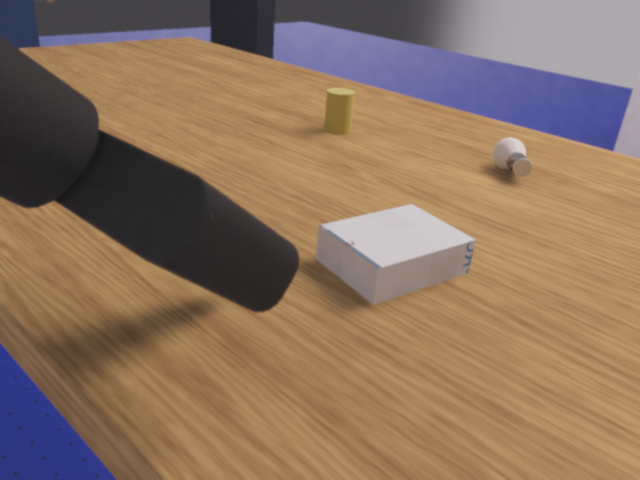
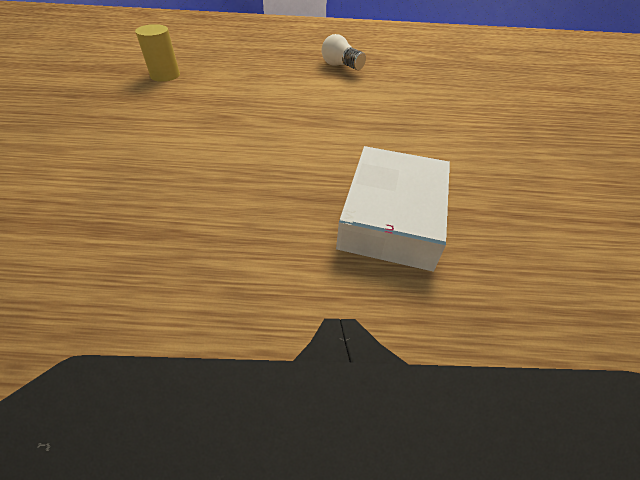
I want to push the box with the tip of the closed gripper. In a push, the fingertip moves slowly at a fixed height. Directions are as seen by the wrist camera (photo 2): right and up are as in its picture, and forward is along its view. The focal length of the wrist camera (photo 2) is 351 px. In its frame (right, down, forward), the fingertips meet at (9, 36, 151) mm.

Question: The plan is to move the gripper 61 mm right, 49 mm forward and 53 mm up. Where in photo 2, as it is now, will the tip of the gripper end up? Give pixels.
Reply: (441, 210)

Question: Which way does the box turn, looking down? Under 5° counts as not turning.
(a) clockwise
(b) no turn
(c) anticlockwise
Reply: c

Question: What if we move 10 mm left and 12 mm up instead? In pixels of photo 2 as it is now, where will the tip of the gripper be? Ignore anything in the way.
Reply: (317, 295)

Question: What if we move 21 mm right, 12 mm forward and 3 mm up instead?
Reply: (383, 311)

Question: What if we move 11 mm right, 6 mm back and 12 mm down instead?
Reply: (367, 358)

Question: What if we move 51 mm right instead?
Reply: (459, 324)
